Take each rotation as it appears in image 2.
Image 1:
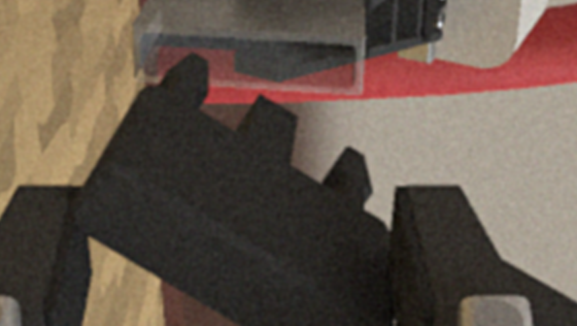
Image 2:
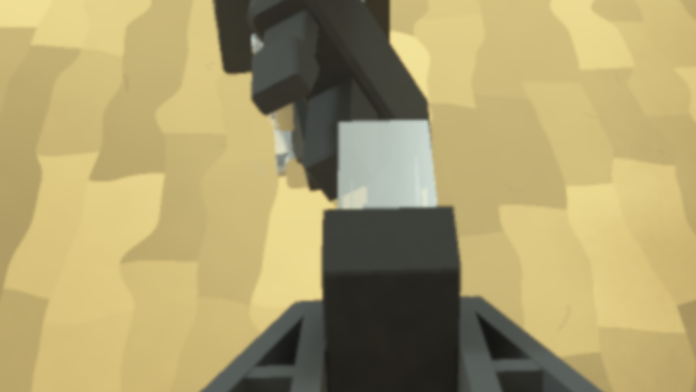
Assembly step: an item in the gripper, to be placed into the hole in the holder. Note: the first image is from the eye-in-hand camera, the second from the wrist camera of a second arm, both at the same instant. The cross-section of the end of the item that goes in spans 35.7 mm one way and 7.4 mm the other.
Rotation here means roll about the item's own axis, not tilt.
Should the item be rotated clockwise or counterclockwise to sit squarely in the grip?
clockwise
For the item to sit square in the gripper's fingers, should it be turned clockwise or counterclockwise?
clockwise
